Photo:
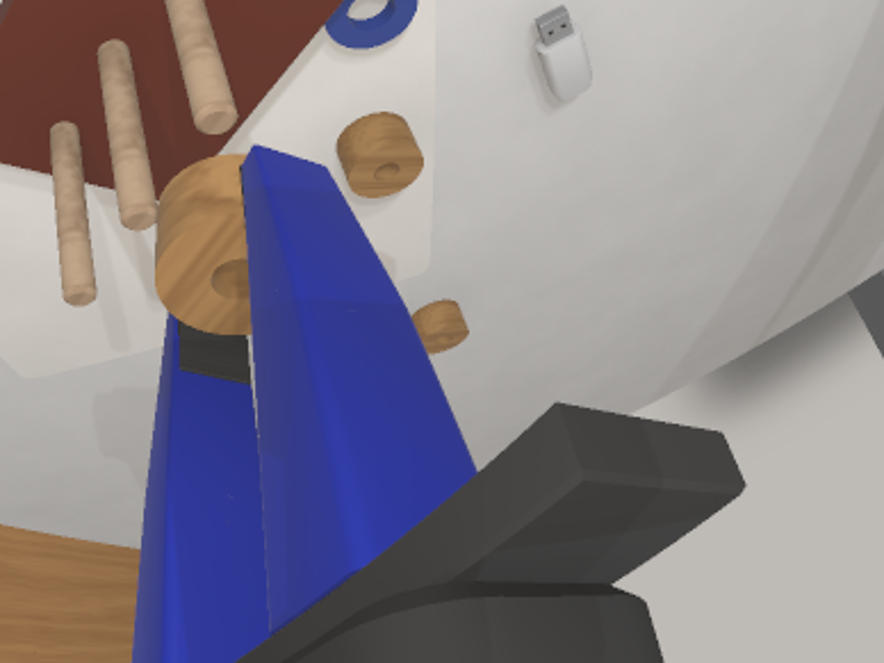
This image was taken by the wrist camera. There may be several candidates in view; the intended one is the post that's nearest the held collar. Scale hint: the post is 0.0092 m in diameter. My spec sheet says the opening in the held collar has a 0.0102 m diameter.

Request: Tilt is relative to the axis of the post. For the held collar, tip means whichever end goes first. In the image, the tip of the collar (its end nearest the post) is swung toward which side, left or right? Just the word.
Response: right
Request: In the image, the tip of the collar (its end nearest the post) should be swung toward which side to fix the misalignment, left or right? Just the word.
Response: left
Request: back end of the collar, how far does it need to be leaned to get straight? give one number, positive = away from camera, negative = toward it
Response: +13°
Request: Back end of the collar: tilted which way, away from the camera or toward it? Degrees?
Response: Toward the camera, 13°
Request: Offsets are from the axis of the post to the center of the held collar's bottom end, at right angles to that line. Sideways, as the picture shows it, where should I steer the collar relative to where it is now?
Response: Further right
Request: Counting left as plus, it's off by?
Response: 1.3 mm
